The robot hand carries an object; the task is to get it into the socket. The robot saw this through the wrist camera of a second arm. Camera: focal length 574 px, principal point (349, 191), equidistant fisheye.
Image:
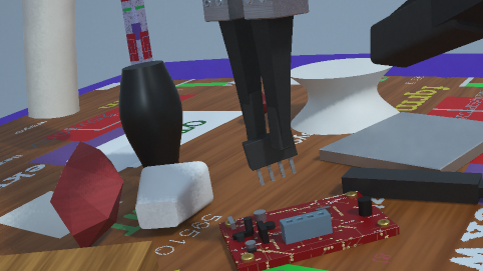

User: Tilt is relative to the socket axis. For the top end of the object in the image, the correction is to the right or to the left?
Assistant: right
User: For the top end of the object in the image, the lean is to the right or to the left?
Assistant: left
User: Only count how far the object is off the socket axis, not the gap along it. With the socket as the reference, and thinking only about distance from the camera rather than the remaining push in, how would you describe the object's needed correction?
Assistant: Further from the camera
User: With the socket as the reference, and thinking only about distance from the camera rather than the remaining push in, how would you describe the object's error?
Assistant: Closer to the camera than the target
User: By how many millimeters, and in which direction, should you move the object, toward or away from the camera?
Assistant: 2 mm away from the camera
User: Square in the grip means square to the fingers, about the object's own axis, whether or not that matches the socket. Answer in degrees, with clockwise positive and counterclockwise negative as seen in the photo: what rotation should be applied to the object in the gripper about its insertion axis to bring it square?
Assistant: -27°
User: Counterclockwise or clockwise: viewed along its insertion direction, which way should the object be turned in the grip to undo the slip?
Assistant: It should be turned counterclockwise in the grip.
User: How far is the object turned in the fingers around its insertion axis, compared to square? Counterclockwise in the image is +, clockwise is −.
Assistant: -27°
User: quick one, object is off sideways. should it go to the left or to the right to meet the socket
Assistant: to the right
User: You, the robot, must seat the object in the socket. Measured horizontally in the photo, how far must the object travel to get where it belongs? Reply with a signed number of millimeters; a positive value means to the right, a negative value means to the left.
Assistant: +9 mm
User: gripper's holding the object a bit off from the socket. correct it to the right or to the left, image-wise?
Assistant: to the right
